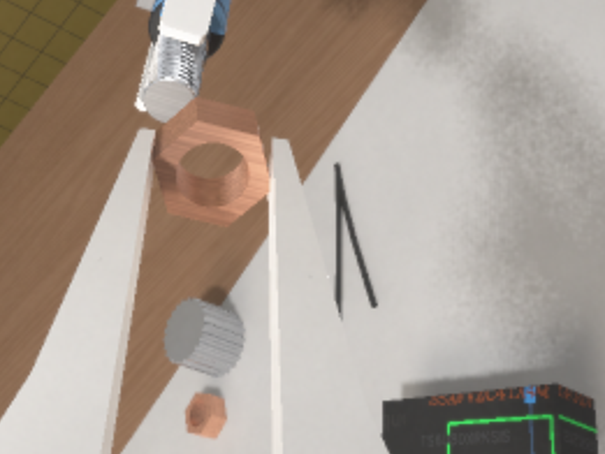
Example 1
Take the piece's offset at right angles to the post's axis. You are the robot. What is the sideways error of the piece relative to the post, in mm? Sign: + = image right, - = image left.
+8.1 mm
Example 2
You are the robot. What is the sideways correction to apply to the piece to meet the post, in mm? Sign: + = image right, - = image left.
-8.1 mm
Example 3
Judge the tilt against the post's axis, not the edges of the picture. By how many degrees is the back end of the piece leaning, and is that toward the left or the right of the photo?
6°, toward the right.
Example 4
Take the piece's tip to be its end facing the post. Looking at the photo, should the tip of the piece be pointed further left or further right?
It should be pointed further right.
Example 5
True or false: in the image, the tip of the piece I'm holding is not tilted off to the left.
False
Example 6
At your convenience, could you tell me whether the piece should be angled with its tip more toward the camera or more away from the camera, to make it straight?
Toward
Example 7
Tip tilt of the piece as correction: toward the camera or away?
As correction, the tip should be tilted 9° toward the camera.
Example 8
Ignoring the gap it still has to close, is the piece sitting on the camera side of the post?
Yes
